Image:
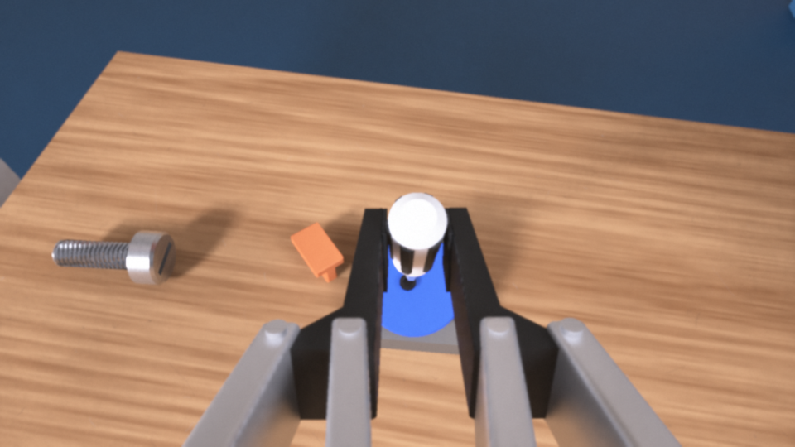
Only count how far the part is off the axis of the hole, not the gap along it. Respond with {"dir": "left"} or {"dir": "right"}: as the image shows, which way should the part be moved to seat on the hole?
{"dir": "left"}
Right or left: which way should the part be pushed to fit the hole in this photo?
It should be pushed to the left.
